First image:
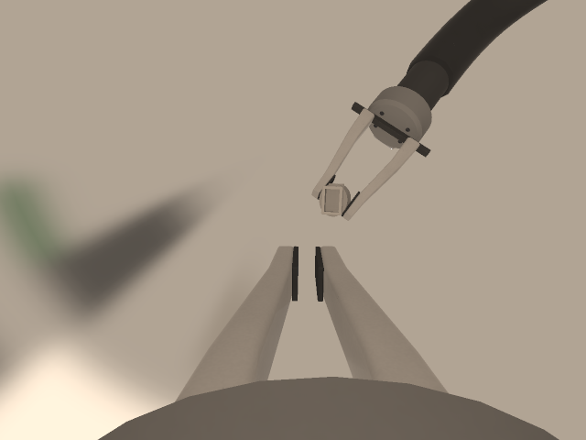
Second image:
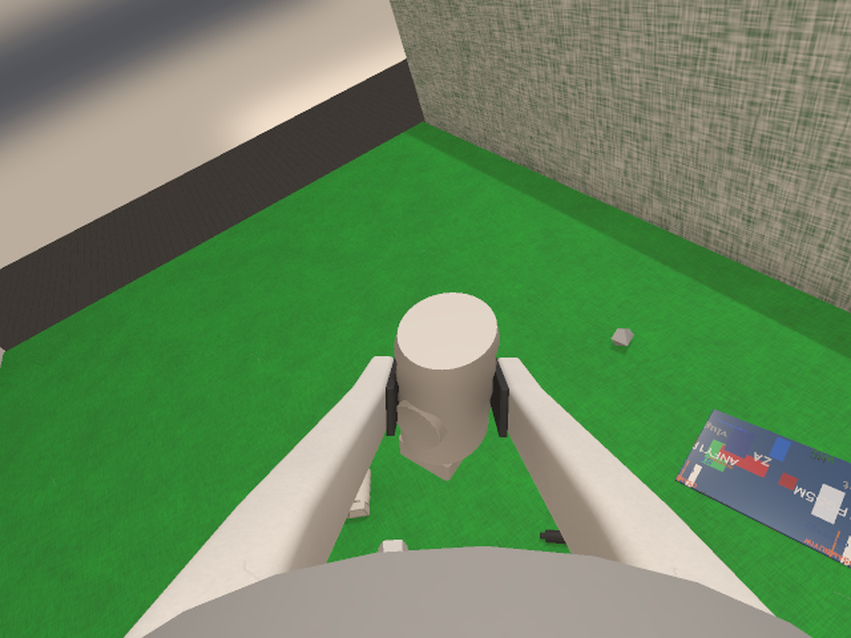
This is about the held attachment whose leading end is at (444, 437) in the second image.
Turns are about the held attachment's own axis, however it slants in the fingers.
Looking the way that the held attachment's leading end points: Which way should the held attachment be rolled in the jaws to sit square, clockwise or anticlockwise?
Anticlockwise

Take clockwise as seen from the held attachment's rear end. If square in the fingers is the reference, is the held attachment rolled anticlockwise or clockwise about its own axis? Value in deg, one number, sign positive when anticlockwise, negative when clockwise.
-32
